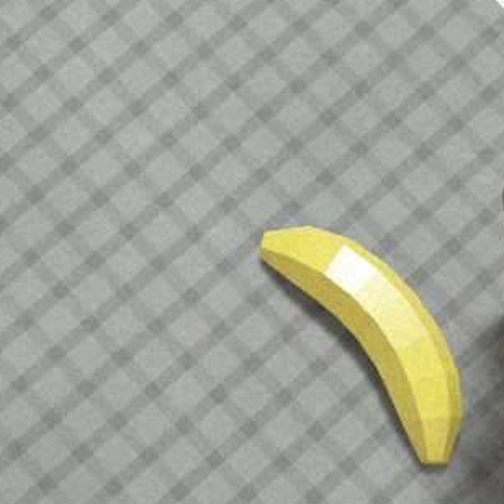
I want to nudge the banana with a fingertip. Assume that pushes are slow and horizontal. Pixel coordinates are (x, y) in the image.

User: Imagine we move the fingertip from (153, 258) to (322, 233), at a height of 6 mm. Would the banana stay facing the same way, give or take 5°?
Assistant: No

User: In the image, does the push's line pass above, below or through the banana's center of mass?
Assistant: Above it
